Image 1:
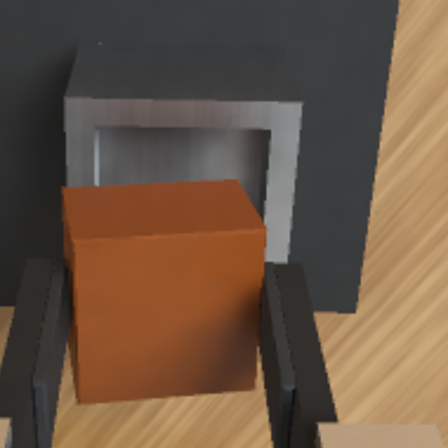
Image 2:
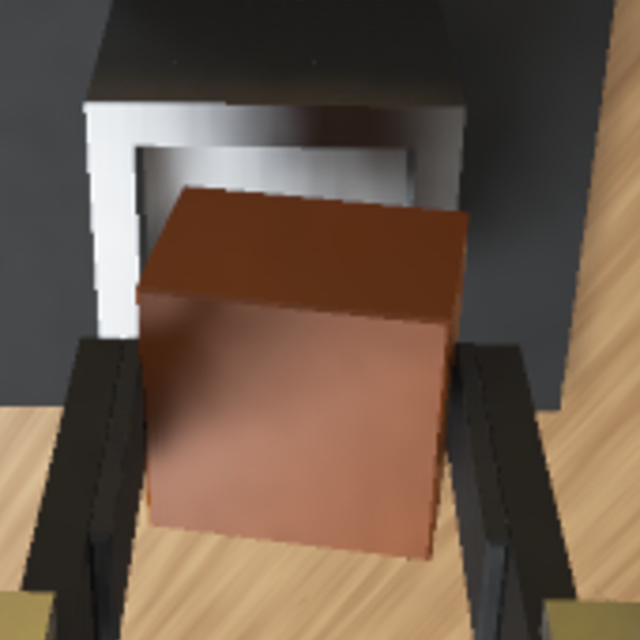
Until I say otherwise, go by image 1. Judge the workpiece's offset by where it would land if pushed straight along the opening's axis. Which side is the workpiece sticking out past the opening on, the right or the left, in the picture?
left

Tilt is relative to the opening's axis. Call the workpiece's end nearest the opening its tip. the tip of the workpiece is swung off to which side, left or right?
left

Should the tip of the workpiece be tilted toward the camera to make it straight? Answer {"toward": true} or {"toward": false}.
{"toward": true}

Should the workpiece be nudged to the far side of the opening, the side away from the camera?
No

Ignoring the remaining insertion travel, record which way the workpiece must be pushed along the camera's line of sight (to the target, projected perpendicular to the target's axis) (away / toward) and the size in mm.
Toward, 3.1 mm
